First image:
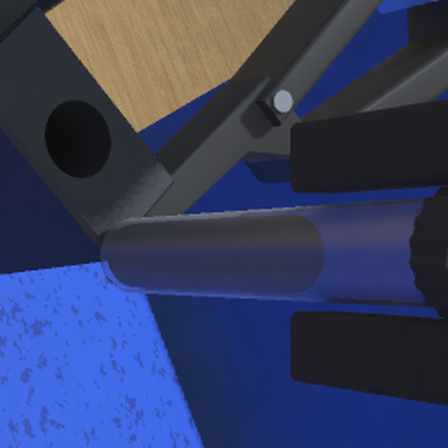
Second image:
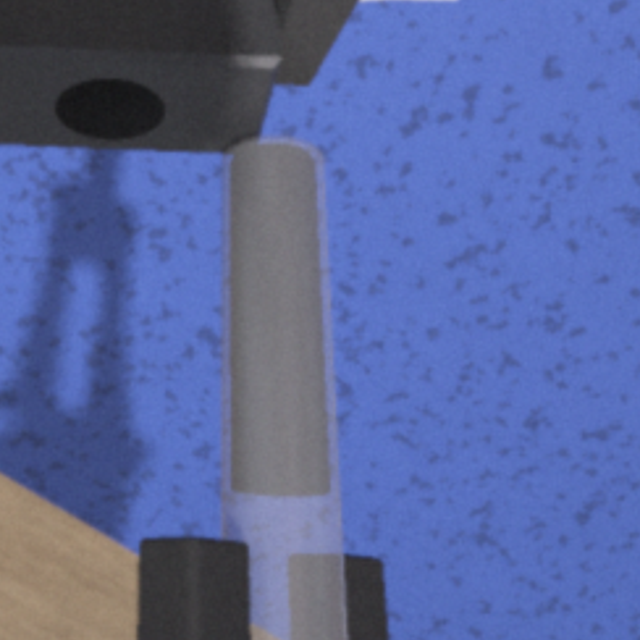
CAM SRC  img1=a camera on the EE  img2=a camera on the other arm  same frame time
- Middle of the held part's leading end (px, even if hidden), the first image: [130, 255]
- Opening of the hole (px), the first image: [78, 139]
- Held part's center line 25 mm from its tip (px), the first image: [211, 254]
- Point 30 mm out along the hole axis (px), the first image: [185, 105]
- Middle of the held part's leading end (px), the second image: [271, 153]
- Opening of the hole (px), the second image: [109, 110]
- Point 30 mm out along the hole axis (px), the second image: [101, 321]
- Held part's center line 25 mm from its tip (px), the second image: [276, 329]
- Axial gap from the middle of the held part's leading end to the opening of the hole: 0.0009 m
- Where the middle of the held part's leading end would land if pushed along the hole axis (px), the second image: [271, 148]
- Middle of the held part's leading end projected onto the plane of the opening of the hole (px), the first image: [127, 256]
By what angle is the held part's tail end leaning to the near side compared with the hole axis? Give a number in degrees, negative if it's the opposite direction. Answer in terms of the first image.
7
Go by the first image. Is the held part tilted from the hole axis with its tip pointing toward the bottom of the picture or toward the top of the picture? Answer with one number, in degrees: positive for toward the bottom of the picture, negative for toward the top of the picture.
-3
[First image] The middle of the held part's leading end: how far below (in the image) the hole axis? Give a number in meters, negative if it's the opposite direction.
0.0237
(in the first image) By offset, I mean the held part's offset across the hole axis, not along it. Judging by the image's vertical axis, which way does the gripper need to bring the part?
Up
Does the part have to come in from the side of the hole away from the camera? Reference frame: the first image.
Yes
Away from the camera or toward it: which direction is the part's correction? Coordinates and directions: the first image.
Toward the camera.
